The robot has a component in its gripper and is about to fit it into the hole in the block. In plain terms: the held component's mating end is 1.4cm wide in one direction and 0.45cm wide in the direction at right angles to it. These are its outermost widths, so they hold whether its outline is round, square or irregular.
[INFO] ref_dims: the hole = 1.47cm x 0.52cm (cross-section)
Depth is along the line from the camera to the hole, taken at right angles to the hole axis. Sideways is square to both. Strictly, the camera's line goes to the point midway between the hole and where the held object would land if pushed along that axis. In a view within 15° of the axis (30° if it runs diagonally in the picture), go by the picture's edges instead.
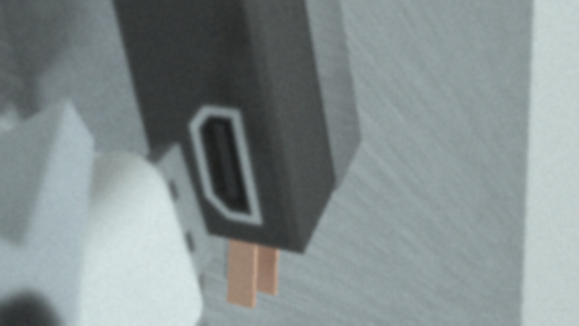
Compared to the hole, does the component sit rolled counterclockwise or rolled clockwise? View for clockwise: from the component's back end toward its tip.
counterclockwise
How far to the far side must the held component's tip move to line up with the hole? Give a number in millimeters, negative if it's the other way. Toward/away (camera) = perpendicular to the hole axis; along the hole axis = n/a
0.0
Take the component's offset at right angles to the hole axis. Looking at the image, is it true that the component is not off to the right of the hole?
Yes
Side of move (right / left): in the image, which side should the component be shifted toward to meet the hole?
Right
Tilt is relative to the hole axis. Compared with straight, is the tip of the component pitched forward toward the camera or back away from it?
The tip is pitched back away from the camera.
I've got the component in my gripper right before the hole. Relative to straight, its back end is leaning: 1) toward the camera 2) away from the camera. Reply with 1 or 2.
1
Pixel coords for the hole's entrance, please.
(223, 164)
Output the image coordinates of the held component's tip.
(180, 199)
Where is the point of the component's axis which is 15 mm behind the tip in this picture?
(118, 269)
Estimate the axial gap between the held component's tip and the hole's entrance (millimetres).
8.9
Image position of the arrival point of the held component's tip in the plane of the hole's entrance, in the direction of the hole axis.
(211, 154)
